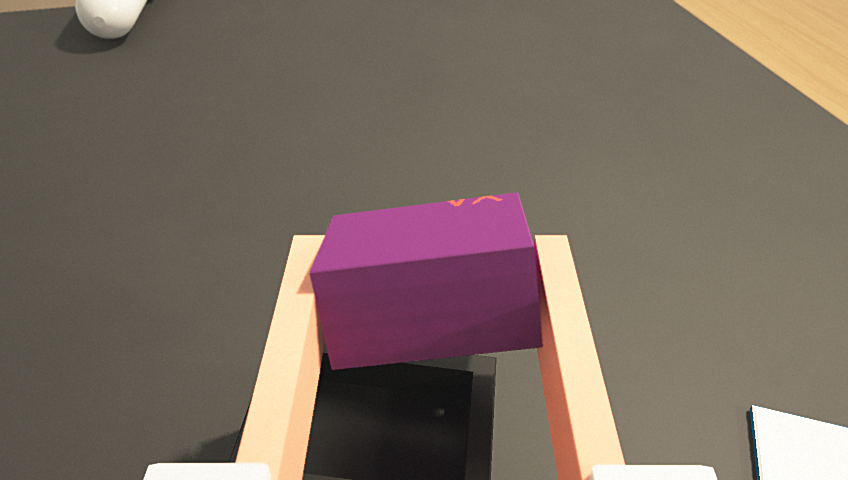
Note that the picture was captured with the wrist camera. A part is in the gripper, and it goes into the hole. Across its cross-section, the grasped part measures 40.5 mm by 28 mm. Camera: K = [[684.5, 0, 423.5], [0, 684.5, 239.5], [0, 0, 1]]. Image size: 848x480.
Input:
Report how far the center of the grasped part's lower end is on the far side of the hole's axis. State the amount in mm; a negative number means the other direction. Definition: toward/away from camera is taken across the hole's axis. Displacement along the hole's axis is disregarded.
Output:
10.6
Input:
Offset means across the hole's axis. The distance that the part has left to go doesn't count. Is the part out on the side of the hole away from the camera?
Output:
Yes
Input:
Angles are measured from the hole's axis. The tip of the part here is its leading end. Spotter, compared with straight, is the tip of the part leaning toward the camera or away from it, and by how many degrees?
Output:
Toward the camera, 19°
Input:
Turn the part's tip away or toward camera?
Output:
away
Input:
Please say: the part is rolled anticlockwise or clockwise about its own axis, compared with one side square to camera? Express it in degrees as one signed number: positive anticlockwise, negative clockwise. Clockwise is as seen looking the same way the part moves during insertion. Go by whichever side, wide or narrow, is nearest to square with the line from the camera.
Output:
-5
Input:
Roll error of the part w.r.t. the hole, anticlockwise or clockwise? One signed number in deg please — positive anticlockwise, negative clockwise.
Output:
6
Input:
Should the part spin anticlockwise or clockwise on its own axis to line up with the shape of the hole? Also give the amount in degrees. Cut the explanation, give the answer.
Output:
Clockwise, 6°
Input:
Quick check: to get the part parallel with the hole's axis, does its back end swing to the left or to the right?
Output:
Right
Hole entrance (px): (370, 415)
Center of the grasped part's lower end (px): (436, 322)
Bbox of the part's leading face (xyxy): [332, 280, 543, 370]
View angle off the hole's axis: 33°
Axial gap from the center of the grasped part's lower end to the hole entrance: 19.5 mm
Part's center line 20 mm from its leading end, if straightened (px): (443, 252)
